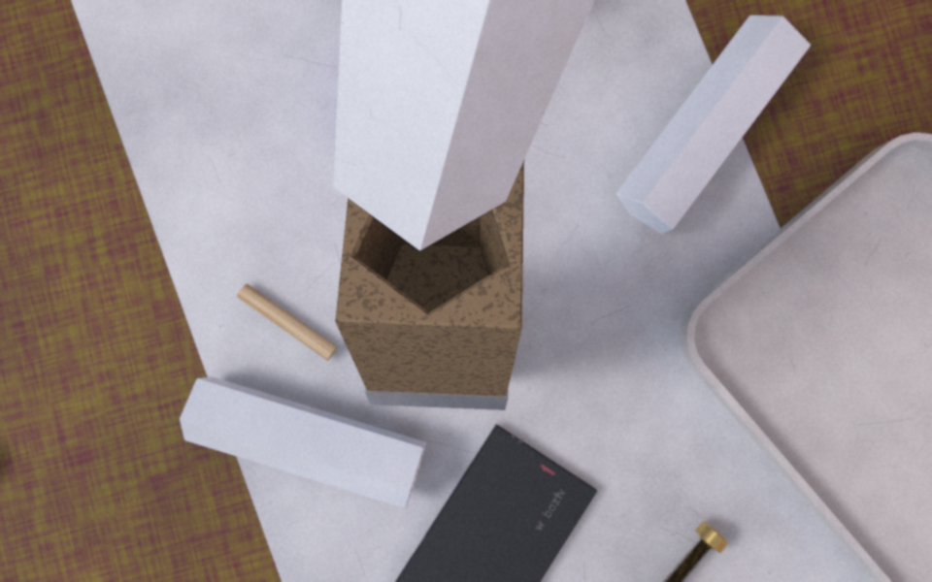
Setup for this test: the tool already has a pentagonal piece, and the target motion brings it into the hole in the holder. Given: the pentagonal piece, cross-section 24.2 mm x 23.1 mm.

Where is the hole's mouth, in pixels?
[433, 234]
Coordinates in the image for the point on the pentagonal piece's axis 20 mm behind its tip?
[441, 83]
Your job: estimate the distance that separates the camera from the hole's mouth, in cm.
13.7 cm
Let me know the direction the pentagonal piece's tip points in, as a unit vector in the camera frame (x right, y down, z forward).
[-0.17, 0.40, 0.90]
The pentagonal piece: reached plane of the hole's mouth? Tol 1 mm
no
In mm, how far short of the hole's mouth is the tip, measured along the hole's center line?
24.3 mm
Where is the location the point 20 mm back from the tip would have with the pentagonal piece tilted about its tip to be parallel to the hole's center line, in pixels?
[413, 88]
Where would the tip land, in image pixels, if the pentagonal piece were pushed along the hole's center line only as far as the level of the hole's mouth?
[427, 241]
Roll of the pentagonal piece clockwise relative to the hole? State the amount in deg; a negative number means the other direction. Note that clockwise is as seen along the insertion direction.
-2
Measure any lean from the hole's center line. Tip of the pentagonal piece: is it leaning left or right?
Left.
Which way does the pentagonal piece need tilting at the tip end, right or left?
Right
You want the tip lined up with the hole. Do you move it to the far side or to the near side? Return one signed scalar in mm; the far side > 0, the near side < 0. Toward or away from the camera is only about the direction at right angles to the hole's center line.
1.2
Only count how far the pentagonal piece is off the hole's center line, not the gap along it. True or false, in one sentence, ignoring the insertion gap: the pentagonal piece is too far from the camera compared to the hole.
False, it is not too far from the camera.
